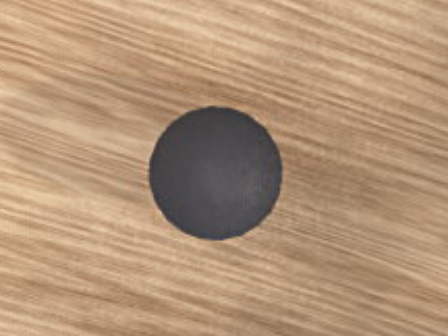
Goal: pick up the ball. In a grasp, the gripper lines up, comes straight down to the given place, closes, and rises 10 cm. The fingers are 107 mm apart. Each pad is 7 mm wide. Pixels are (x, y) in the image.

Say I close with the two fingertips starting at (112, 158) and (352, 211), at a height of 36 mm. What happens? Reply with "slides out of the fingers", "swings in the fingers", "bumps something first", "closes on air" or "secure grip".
secure grip
